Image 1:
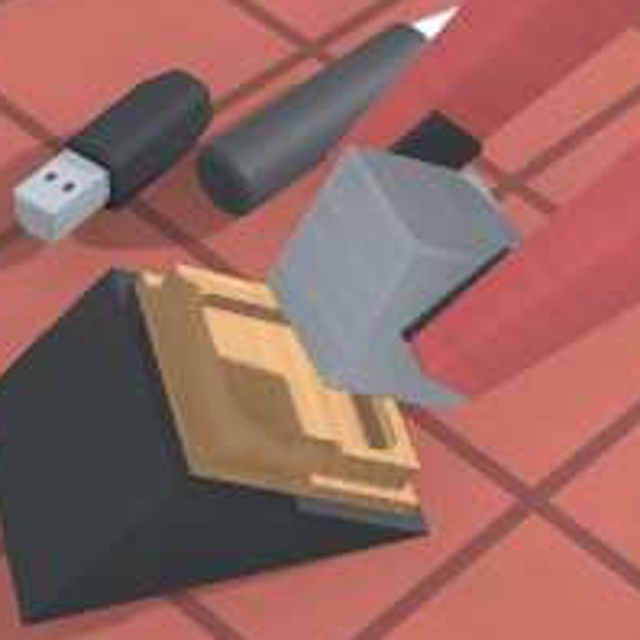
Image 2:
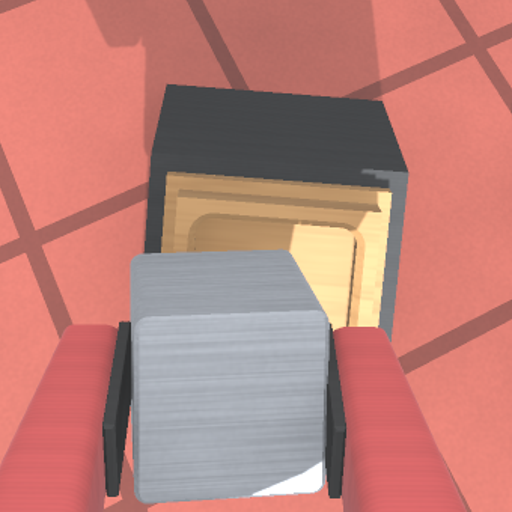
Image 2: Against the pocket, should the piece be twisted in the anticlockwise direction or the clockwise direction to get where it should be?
clockwise

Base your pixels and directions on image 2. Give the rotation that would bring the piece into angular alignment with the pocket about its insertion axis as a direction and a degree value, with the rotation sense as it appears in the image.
clockwise 4 deg

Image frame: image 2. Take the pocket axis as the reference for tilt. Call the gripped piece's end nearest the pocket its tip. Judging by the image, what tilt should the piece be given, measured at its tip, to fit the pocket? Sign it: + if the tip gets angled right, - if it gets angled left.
7°

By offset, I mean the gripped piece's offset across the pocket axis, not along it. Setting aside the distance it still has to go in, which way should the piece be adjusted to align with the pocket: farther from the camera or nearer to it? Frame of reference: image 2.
Farther

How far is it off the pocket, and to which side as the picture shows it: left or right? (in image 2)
8.6 mm to the left

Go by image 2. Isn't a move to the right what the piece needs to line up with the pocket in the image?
Yes
